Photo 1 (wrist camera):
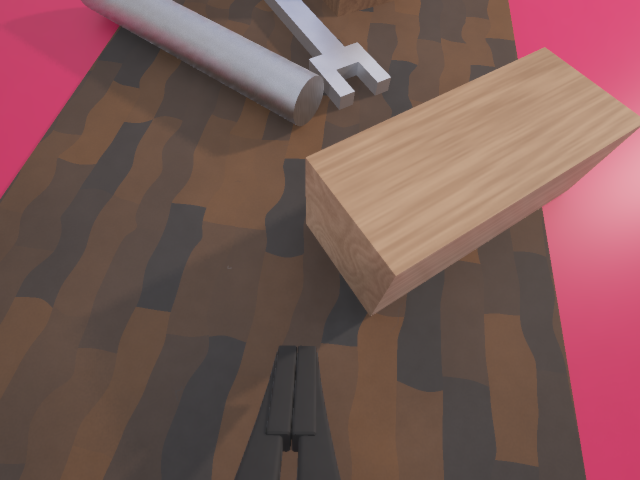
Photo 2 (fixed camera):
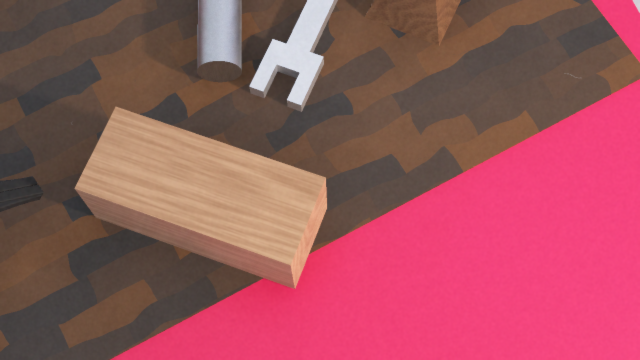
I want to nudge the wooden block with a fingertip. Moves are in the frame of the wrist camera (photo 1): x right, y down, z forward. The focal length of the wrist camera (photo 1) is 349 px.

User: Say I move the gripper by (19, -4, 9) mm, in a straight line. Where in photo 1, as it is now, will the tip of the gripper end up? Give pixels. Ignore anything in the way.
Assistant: (344, 336)

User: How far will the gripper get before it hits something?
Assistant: All the way

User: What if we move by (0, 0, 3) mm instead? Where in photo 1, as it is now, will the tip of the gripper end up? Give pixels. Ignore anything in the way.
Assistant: (297, 350)

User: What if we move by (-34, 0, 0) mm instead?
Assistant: (211, 353)

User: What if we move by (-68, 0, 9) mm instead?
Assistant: (136, 346)

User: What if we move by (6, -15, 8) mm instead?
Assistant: (313, 310)

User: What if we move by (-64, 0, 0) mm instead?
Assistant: (134, 353)

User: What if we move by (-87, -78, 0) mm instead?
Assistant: (75, 155)

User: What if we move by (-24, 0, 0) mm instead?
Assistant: (236, 353)
